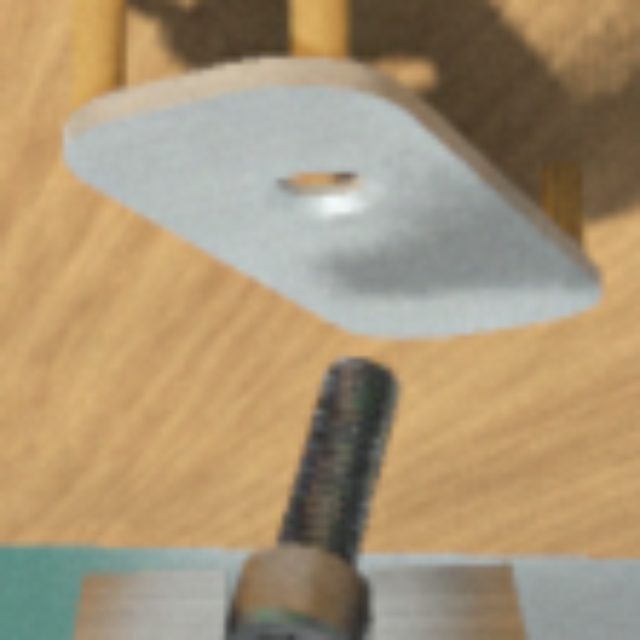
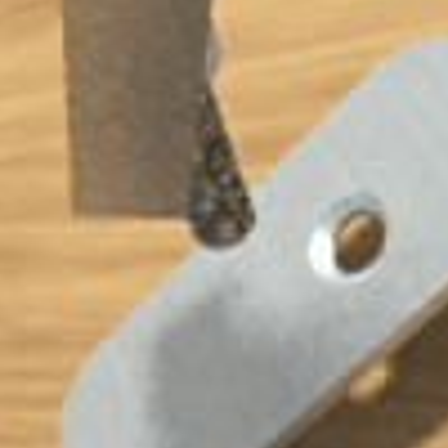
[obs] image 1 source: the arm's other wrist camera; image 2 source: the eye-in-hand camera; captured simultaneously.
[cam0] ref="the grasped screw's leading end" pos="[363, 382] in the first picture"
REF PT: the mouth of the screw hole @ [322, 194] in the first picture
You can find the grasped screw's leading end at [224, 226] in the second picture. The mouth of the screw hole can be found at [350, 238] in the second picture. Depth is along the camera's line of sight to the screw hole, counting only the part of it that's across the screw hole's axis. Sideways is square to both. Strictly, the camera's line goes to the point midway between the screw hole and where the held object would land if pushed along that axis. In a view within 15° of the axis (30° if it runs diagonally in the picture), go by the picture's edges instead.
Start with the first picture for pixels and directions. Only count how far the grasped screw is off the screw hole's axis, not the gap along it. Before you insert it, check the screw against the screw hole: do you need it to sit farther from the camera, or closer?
Closer
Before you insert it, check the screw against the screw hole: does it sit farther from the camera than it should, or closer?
Farther
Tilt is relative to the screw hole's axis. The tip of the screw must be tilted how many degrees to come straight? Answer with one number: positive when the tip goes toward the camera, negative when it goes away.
+28°
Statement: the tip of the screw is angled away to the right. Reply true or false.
true
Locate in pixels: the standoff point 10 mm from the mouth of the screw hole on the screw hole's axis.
[325, 290]
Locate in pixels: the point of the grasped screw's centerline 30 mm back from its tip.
[295, 630]
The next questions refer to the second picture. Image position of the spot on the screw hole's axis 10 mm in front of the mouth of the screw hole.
[298, 210]
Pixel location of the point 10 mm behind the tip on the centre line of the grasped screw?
[202, 168]
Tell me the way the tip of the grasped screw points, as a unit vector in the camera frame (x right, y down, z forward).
[0.29, 0.63, 0.72]
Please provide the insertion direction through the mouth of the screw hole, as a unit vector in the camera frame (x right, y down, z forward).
[0.72, 0.32, 0.62]
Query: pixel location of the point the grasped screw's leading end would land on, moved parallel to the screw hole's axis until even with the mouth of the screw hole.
[321, 275]
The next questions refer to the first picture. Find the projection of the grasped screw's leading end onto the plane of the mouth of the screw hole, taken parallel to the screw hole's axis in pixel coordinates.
[357, 209]
